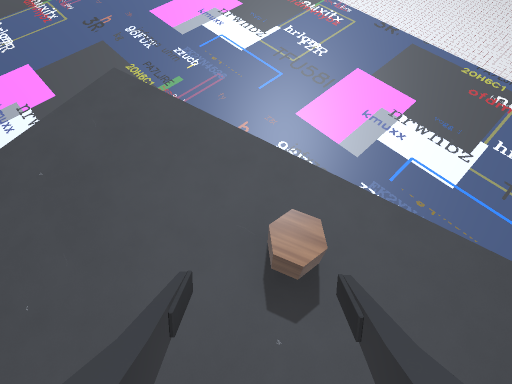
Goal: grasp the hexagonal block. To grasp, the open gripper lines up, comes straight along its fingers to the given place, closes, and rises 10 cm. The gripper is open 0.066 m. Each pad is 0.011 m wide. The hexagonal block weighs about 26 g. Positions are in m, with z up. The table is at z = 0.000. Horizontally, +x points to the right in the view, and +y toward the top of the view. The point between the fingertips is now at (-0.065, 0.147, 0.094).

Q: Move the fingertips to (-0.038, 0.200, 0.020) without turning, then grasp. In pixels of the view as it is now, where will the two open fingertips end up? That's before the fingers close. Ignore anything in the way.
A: (254, 235) and (340, 237)

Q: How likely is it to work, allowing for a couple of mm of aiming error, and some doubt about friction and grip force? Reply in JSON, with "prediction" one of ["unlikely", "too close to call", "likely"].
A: {"prediction": "likely"}

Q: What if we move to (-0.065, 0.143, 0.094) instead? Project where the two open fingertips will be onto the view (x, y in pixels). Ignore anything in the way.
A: (191, 289) and (337, 292)

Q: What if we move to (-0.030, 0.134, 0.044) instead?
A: (267, 325) and (381, 327)

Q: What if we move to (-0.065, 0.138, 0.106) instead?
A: (184, 295) and (346, 298)
